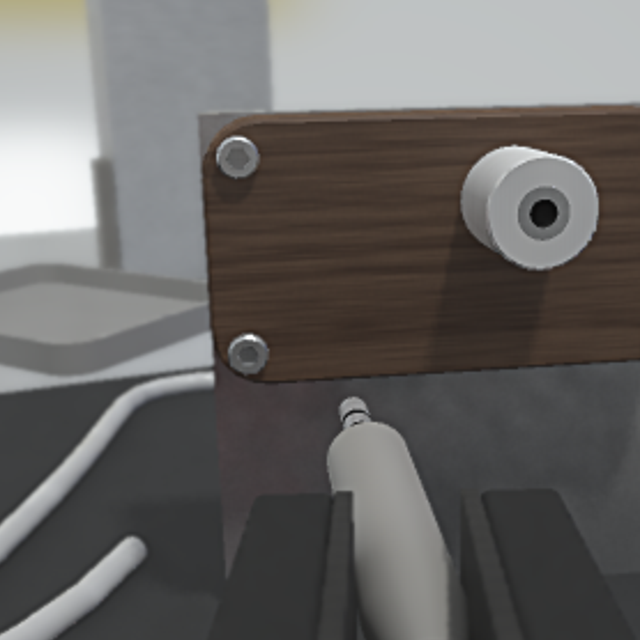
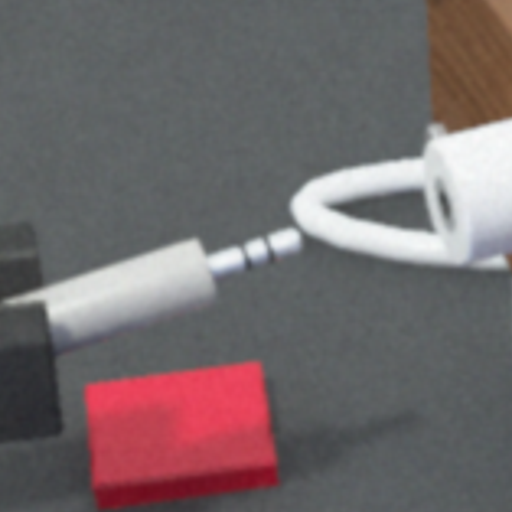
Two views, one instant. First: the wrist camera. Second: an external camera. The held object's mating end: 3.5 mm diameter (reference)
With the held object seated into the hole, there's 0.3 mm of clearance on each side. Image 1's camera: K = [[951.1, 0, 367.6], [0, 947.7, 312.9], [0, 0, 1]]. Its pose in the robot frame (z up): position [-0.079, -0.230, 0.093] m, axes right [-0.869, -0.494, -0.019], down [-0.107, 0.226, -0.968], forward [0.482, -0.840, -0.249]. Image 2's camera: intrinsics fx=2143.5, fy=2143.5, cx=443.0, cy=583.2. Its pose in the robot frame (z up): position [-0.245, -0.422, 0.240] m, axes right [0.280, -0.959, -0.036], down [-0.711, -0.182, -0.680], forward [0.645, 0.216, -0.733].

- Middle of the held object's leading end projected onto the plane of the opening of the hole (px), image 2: (378, 218)

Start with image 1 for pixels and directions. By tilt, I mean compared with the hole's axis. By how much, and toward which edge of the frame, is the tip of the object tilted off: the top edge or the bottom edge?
4° toward the top edge

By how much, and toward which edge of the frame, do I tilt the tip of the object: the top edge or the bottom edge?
4° toward the bottom edge

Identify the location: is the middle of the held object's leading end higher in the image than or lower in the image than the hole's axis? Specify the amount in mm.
Lower, 22.7 mm
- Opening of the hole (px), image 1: (543, 213)
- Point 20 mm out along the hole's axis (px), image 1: (598, 237)
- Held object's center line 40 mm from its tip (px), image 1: (408, 595)
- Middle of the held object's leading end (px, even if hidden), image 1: (352, 408)
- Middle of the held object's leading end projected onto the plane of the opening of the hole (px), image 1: (341, 379)
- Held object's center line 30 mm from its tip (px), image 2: (97, 307)

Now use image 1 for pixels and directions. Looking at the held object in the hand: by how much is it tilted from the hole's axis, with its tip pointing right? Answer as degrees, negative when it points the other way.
0
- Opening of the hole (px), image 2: (445, 204)
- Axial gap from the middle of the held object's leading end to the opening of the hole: 11.9 mm
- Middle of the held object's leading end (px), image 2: (299, 239)
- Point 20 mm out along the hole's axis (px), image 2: (295, 245)

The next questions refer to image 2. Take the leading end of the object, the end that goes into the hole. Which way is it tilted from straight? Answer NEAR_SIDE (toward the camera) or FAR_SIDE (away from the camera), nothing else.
NEAR_SIDE

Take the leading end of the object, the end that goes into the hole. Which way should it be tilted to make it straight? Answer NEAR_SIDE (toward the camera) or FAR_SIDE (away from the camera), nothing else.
FAR_SIDE
